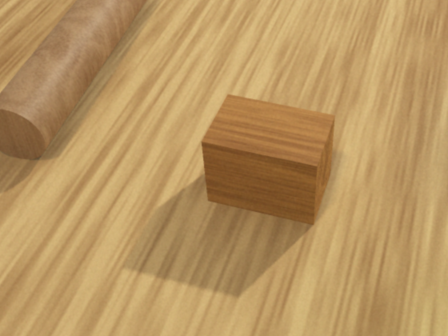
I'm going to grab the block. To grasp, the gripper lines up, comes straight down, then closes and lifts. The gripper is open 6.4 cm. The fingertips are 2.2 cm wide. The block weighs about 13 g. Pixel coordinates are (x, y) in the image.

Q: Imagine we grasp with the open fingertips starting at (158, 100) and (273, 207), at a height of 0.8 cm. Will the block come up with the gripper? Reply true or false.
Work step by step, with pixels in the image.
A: Way in: a finger hits the block at (302, 149).
Answer: false
